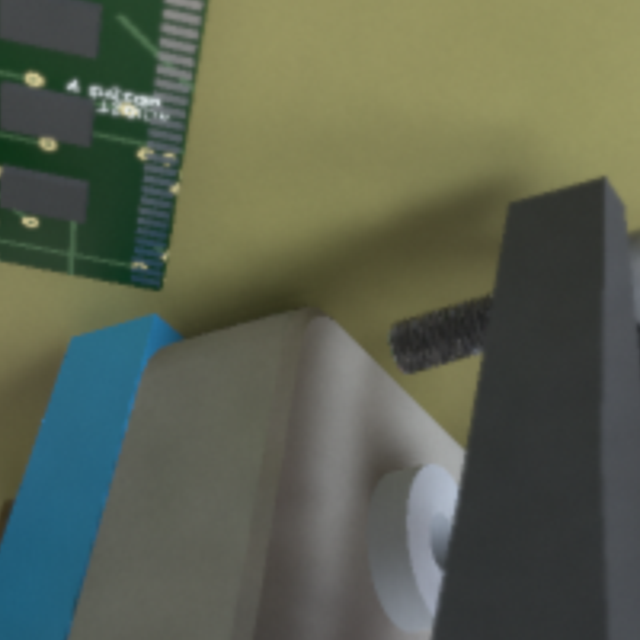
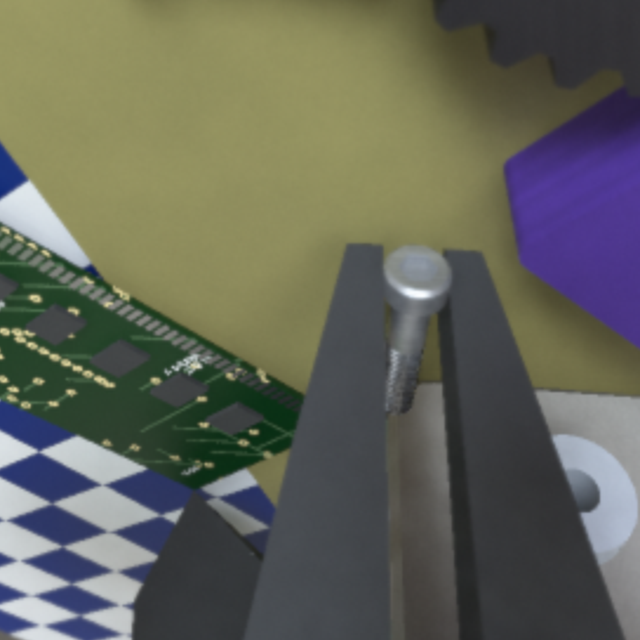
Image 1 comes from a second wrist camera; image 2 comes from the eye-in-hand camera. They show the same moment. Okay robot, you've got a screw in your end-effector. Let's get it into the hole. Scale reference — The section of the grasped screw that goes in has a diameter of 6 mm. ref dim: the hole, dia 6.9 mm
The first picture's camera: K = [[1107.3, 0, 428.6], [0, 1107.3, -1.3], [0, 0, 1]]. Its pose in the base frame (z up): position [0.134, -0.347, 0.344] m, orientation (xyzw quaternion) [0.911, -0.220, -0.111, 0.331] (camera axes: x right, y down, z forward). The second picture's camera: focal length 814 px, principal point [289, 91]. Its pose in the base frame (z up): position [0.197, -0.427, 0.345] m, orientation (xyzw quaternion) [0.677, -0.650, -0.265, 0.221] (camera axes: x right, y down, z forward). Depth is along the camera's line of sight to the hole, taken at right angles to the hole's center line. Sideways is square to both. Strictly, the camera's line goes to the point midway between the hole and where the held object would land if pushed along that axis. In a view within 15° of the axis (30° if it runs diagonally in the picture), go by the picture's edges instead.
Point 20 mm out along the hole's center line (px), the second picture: [611, 427]
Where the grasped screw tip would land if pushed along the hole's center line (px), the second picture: [388, 430]
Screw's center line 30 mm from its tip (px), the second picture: [417, 275]
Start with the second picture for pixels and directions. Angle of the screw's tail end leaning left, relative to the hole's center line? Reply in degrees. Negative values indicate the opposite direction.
+1
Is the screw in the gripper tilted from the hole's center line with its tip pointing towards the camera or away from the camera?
Towards
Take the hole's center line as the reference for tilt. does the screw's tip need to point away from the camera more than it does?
yes
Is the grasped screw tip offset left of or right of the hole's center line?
Left
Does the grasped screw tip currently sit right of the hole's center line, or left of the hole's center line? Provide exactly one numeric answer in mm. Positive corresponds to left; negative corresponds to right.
+30.3
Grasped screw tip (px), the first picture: [400, 348]
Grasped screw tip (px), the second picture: [394, 399]
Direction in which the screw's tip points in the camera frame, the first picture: [-0.88, 0.36, 0.30]
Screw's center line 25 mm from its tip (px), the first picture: [610, 285]
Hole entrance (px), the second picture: [577, 490]
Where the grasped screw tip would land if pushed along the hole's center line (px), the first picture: [323, 367]
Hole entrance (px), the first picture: [442, 542]
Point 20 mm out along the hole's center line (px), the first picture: [592, 515]
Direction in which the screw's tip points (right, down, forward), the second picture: [-0.02, 0.80, 0.60]
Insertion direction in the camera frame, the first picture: [-0.88, 0.33, 0.35]
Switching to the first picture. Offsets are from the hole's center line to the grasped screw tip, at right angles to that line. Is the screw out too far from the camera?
No
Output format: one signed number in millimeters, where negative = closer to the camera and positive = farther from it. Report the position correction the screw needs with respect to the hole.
21.9
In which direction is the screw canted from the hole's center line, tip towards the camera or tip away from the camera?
Towards
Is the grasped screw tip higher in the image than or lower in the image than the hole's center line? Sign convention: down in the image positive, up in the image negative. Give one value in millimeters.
-21.6
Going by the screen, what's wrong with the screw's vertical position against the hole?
It's high
